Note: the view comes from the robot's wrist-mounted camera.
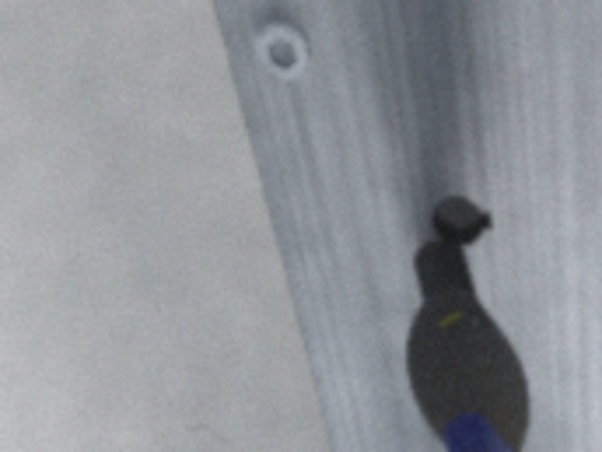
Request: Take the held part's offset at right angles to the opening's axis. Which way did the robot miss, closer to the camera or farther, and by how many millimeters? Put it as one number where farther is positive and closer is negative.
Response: +3.9 mm

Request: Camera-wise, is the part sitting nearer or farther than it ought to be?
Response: farther

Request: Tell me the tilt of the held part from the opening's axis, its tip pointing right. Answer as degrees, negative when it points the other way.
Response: -10

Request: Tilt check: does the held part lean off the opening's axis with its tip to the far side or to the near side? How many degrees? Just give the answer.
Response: far side, 2°

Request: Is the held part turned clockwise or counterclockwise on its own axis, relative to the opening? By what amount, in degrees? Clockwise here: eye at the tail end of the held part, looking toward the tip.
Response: counterclockwise, 28°

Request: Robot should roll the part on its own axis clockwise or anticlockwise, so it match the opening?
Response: clockwise
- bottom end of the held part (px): (435, 261)
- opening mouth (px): (458, 222)
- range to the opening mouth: 13.6 cm
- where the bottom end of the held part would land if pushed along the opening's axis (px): (436, 254)
